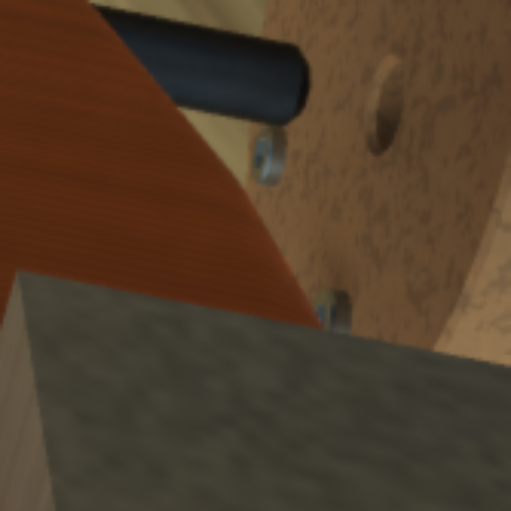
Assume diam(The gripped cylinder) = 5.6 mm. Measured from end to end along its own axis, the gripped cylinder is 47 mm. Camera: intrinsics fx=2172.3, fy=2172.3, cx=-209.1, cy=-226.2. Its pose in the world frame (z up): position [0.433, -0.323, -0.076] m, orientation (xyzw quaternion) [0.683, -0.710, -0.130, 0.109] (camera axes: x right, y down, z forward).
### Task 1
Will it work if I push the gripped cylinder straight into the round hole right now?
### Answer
Yes. It's lined up and straight, so push it straight in.
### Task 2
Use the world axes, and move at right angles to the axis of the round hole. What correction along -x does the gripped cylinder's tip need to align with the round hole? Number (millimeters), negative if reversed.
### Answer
0.0
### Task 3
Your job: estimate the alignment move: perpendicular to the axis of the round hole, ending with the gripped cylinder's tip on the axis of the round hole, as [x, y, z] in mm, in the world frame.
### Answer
[0.0, 0.0, 0.0]
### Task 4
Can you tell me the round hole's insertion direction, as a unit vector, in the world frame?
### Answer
[-0.25, -0.97, 0.00]
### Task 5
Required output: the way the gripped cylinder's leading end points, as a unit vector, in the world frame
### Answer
[-0.25, -0.97, 0.00]
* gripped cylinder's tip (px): (301, 88)
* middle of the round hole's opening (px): (384, 105)
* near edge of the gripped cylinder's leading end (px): (309, 90)
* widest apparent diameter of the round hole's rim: 88 px
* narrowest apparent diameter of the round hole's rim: 30 px
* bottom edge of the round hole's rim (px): (377, 148)
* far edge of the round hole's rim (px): (370, 102)
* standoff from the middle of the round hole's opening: 5.7 mm
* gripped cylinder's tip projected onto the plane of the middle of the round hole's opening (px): (384, 105)
